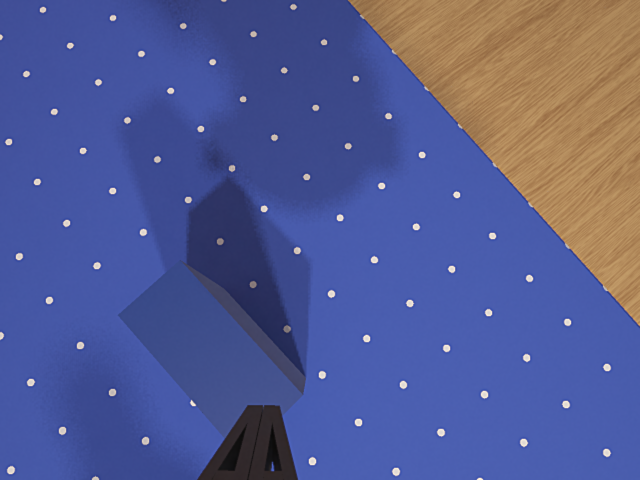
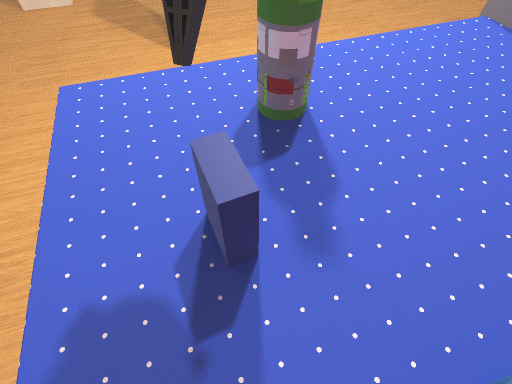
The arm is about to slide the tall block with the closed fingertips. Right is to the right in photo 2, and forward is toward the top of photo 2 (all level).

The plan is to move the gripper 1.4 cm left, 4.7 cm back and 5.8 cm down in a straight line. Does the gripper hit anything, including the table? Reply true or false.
false
